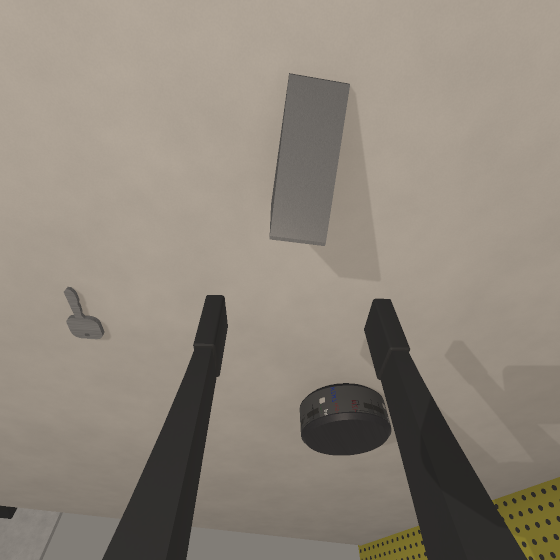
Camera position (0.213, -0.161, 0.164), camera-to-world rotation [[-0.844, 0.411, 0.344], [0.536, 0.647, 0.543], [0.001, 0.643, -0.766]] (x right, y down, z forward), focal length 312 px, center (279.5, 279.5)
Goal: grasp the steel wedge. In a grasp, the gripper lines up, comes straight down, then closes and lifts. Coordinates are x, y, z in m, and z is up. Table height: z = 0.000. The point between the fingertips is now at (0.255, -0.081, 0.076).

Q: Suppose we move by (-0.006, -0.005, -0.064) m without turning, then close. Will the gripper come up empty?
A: No.
